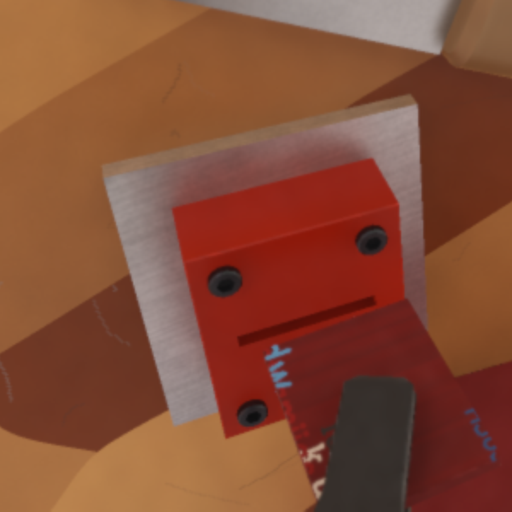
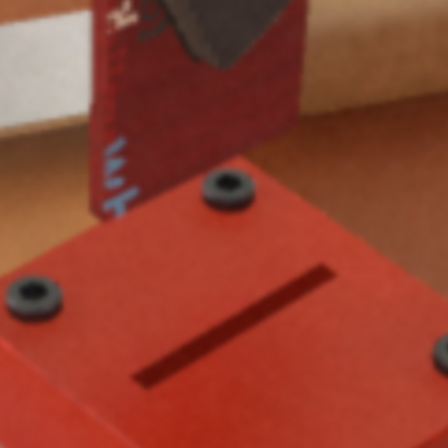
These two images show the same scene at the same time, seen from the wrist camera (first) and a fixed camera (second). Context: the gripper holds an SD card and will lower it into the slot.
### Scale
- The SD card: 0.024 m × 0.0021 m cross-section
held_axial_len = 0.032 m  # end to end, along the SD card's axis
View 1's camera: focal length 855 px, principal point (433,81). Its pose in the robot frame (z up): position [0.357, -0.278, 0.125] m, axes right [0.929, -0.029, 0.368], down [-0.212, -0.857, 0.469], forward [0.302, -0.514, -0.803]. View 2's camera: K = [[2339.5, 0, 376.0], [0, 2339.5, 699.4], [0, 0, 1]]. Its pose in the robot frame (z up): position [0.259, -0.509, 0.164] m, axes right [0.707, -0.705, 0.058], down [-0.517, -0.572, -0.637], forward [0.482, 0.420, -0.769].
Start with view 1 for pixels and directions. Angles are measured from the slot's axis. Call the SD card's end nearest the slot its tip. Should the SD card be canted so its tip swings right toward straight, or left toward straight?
Right
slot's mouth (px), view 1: (308,320)
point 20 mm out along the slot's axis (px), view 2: (239,149)
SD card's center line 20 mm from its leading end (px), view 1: (384,425)
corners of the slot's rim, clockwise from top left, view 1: (237,336), (375,294), (376,305), (239,347)
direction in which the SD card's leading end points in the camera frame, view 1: [-0.42, -0.46, 0.78]
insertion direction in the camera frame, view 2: [-0.06, 0.64, 0.77]
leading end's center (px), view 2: (195,170)
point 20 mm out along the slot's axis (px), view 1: (341,410)
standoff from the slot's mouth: 0.0114 m
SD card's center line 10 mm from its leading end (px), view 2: (200,76)
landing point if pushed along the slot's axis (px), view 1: (318,279)
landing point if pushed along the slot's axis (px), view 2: (195,267)
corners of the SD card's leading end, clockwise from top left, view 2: (88,214), (282,118), (297,129), (103,225)

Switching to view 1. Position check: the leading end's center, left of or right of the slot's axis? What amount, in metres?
0.0039 m right

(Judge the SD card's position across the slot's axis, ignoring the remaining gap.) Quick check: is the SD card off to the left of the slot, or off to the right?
It's off to the right.

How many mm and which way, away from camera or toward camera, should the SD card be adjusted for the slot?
8.0 mm away from the camera.

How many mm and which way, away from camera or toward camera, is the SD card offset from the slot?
8.0 mm toward the camera.
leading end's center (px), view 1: (337,327)
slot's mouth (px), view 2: (236,324)

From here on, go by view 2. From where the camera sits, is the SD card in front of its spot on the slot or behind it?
behind

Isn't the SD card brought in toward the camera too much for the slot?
No
